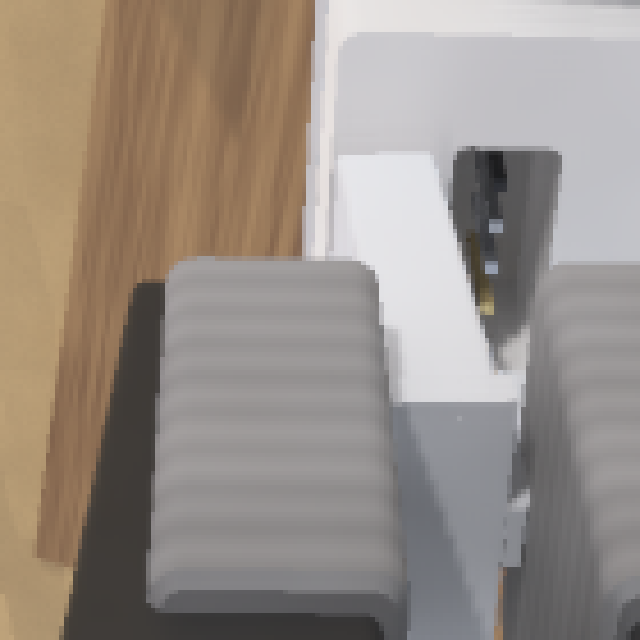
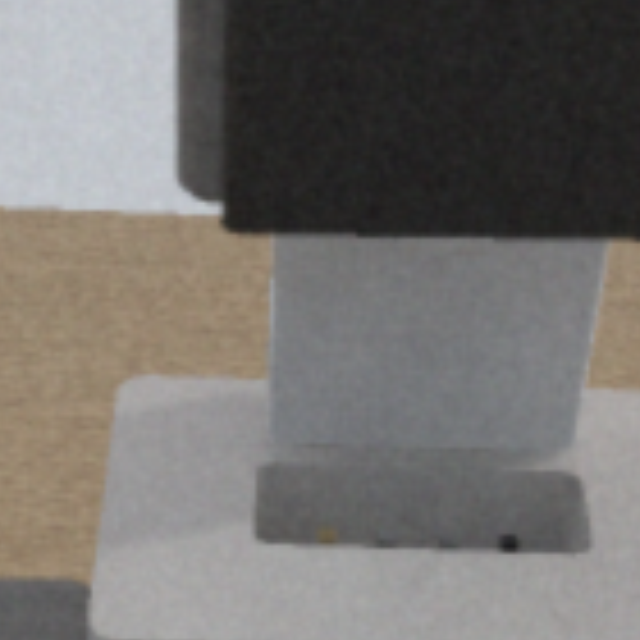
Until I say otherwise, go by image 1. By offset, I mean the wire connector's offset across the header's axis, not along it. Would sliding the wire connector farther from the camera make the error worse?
No
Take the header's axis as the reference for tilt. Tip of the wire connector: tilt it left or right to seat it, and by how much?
Right by 3°
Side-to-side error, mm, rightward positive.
-6 mm
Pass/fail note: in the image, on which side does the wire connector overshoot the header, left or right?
Left
